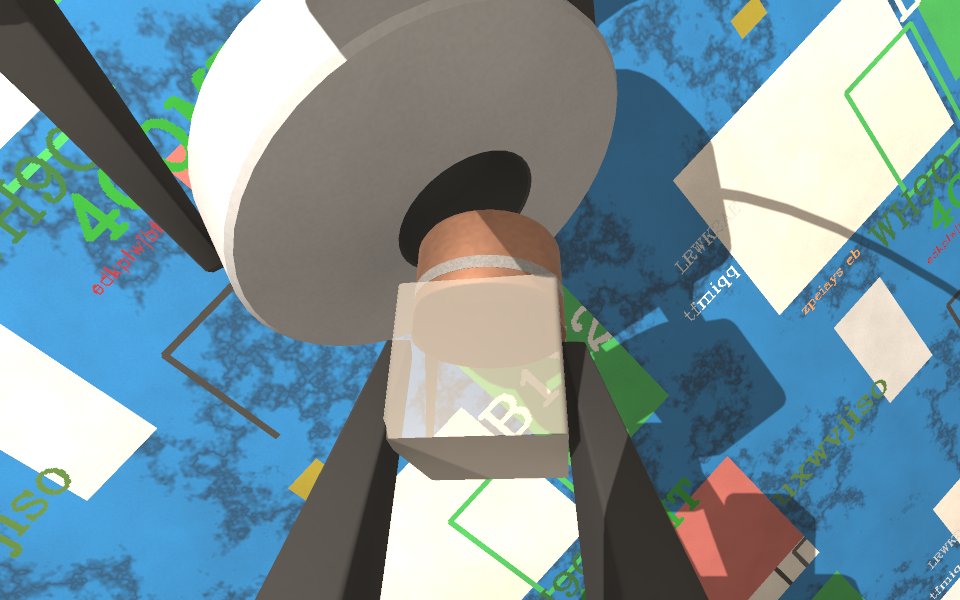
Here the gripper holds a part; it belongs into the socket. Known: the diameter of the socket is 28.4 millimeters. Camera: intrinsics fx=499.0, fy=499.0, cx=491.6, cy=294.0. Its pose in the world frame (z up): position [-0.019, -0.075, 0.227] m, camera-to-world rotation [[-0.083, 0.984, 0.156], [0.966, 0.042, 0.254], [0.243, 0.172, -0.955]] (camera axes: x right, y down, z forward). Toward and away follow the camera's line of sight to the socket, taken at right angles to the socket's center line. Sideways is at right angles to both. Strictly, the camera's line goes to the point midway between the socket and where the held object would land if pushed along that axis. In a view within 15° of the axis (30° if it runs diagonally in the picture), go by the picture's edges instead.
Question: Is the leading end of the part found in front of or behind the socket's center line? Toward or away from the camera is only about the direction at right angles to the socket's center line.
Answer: in front
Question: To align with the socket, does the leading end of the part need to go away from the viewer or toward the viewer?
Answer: away
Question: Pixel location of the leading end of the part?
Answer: [489, 252]
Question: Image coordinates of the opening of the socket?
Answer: [468, 215]
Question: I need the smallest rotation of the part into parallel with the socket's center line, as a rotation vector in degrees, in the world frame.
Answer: [-21, -8, 24]
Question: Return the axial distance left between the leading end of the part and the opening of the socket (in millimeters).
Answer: 10.1
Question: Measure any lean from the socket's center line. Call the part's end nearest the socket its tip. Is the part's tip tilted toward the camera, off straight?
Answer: No.
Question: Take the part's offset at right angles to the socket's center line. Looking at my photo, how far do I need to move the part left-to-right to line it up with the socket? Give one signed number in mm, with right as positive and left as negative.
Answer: +1.2 mm
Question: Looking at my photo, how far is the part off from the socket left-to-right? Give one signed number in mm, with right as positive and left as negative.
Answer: -1.2 mm
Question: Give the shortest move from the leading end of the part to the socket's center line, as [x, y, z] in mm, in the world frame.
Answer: [-0.1, 1.7, -1.1]
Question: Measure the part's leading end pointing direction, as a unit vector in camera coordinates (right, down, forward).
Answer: [0.00, -0.86, 0.50]
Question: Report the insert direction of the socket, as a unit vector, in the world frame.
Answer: [-0.61, -0.45, -0.66]
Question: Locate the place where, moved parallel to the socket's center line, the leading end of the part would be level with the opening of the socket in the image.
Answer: [460, 215]
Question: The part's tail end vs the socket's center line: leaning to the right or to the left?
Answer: left
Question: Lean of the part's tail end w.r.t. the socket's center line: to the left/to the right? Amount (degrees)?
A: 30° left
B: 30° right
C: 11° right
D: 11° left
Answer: A
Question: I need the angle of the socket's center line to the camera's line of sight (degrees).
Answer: 56
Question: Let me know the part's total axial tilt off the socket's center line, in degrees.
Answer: 33
